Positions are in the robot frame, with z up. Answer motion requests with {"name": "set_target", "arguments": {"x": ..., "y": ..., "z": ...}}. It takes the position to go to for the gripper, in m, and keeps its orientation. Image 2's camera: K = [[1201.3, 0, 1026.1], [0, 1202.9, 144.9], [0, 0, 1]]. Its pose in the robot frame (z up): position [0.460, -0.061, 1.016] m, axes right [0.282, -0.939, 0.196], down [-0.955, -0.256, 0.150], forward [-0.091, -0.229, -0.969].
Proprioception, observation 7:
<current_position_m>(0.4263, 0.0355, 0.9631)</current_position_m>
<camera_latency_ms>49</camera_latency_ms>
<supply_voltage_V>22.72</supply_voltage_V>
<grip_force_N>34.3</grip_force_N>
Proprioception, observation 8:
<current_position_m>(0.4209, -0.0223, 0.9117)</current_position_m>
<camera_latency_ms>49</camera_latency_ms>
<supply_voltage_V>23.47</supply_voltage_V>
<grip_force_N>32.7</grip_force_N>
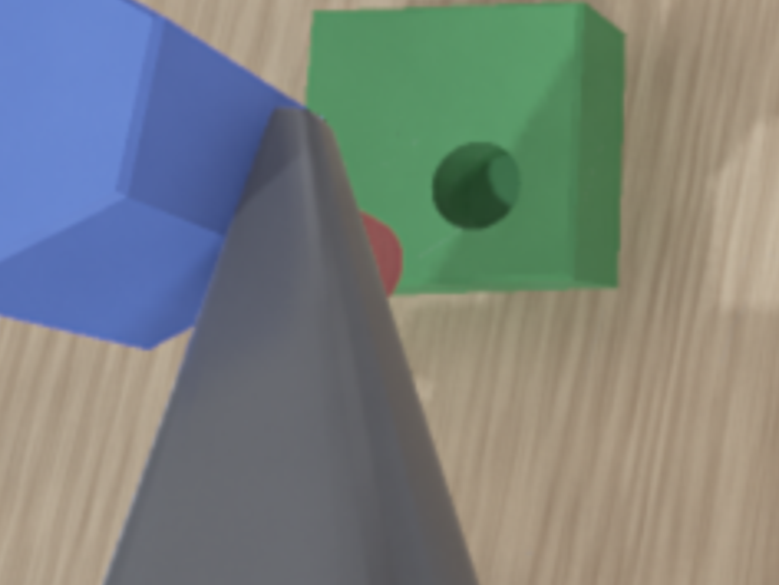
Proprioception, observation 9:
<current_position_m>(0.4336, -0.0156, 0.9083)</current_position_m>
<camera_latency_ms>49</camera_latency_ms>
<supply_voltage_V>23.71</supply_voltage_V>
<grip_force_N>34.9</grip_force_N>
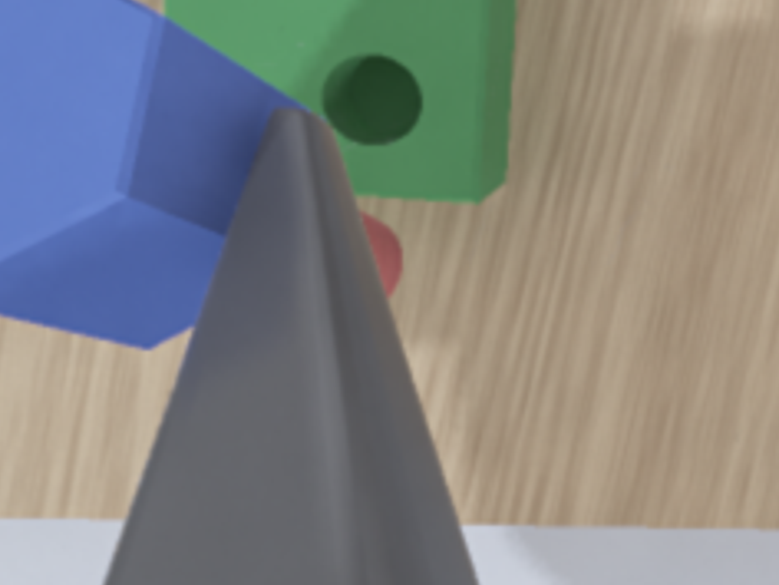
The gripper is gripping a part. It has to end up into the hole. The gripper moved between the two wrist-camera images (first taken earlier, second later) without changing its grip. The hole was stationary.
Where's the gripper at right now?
(0.4336, -0.0156, 0.9083)
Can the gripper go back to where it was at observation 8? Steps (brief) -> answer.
Now at (0.4336, -0.0156, 0.9083)
Move by (-0.0127, -0.0067, 0.0034)
x: 0.4336 - 0.0127 = 0.4209
y: -0.0156 - 0.0067 = -0.0223
z: 0.9083 + 0.0034 = 0.9117
Final answer: {"name": "set_target", "arguments": {"x": 0.4209, "y": -0.0223, "z": 0.9117}}
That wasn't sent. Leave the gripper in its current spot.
{"name": "set_target", "arguments": {"x": 0.4336, "y": -0.0156, "z": 0.9083}}
